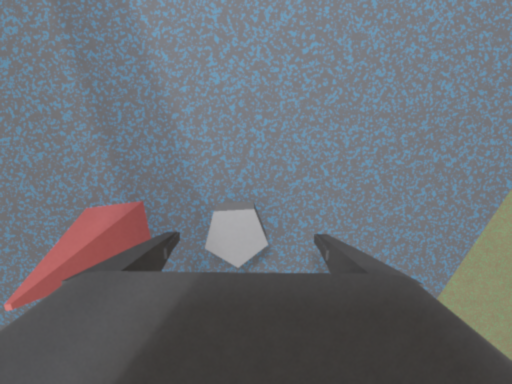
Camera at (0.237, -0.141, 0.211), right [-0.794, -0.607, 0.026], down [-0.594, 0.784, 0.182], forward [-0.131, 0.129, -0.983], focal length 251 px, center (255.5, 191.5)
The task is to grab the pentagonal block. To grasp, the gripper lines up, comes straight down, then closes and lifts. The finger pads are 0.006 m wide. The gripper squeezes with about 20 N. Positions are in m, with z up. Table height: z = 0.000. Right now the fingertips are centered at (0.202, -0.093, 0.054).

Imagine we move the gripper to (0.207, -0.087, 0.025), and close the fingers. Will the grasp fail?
No.

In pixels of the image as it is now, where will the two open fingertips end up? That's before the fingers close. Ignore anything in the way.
(180, 225) and (293, 226)

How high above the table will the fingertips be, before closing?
0.025 m

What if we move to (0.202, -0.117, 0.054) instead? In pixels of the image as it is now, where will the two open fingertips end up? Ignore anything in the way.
(201, 207) and (336, 210)

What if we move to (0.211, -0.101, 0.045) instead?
(179, 214) and (307, 216)

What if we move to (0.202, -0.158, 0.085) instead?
(237, 158) and (409, 162)

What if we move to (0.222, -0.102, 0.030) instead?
(172, 199) and (291, 201)
